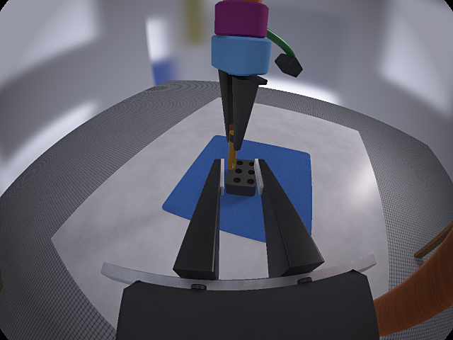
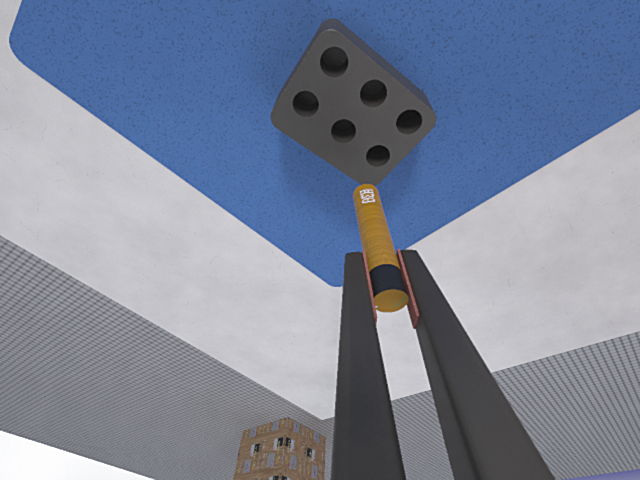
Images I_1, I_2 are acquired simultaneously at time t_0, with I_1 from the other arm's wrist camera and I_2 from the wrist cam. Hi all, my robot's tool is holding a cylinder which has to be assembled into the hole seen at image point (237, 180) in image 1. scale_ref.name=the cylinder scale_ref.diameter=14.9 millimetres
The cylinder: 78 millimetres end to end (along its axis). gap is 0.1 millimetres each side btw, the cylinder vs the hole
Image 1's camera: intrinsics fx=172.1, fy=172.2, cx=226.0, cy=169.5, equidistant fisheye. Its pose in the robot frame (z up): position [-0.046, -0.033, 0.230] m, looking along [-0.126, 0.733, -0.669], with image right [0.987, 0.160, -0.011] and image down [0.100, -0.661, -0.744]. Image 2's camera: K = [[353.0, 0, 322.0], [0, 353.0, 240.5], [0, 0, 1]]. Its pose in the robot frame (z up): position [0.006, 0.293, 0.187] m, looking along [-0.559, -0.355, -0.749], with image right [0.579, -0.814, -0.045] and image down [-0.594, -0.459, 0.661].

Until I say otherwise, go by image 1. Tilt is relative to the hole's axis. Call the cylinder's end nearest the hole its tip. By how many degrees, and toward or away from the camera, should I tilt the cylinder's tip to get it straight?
4 degrees, toward the camera.
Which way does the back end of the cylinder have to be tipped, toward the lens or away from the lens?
Away from the lens
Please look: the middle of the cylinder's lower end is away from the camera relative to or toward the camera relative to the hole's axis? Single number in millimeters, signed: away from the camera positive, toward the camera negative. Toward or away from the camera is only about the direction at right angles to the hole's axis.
3
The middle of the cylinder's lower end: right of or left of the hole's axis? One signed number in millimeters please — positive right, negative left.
-12
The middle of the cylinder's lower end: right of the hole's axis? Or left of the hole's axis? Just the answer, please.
left
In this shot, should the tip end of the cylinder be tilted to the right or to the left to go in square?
It should be tilted to the right.
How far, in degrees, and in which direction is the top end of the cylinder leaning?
3° to the right
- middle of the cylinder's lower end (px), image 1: (231, 167)
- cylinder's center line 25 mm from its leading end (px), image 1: (232, 157)
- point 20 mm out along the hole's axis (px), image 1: (237, 172)
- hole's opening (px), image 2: (377, 156)
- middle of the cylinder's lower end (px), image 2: (365, 194)
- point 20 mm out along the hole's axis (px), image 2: (380, 172)
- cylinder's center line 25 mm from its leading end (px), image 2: (371, 221)
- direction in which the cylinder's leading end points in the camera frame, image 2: [-0.04, -0.66, 0.75]
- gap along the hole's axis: 31 mm
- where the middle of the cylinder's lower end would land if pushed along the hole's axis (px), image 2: (363, 167)
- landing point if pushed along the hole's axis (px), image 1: (231, 178)
